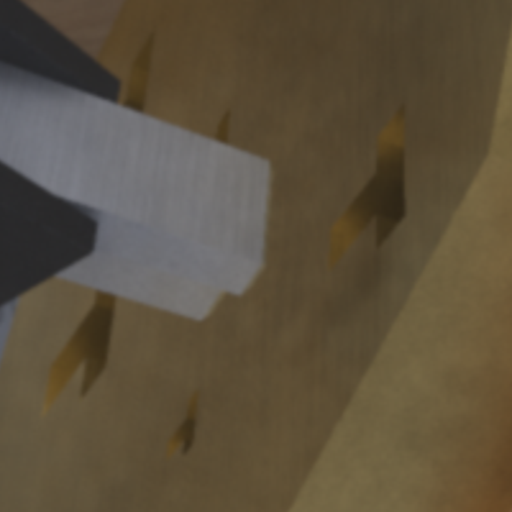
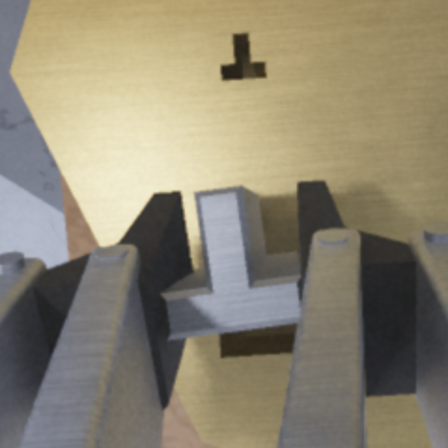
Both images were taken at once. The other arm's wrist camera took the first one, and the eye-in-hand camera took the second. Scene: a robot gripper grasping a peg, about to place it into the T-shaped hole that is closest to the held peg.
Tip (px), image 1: (240, 260)
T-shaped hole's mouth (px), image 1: (366, 205)
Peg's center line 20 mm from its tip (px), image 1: (99, 213)
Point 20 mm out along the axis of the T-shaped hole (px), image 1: (231, 156)
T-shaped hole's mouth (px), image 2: (261, 311)
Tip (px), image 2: (249, 241)
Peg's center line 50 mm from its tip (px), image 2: (232, 255)
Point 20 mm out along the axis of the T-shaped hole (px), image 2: (256, 325)
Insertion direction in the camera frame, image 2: [0.01, -0.07, 1.00]
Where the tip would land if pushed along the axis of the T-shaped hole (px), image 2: (252, 239)
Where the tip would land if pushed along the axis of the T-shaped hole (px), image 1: (307, 281)

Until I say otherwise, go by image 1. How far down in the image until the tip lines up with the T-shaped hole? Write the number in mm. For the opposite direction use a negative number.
-13.3

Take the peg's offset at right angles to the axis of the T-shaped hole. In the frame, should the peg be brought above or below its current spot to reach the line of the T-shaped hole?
Above

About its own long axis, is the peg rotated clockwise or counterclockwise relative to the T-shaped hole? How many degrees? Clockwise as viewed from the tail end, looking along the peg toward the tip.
Counterclockwise, 4°

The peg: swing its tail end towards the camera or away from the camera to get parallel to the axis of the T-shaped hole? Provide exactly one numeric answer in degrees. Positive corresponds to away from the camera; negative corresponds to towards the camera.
-2

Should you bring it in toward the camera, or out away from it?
In toward the camera

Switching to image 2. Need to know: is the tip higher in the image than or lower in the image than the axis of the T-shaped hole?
Higher

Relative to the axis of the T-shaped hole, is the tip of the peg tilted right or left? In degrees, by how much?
Left, 1°
